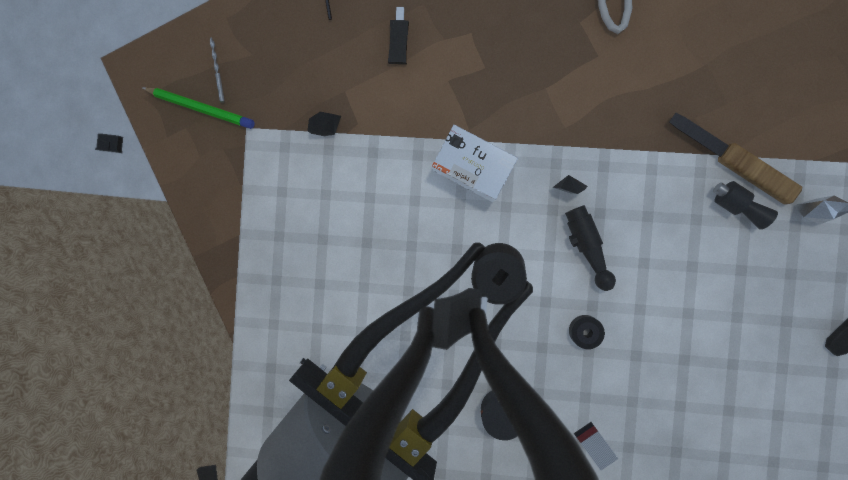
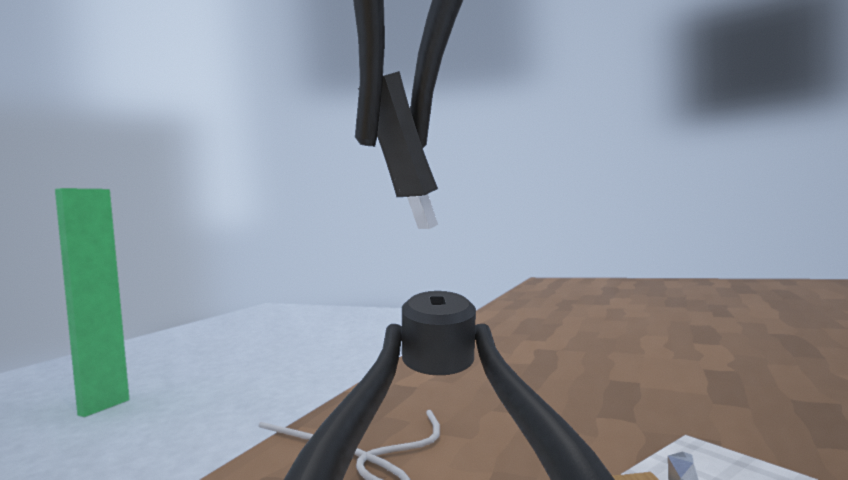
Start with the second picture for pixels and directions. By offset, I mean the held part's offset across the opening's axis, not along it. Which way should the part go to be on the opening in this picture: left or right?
right

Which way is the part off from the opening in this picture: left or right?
left

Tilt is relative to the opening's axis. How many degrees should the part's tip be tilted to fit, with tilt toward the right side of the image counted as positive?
-19°

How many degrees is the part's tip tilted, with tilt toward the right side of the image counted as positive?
19°

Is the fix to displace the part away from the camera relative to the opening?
Yes

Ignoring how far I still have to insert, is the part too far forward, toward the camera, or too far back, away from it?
It's too far forward.

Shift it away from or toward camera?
Away
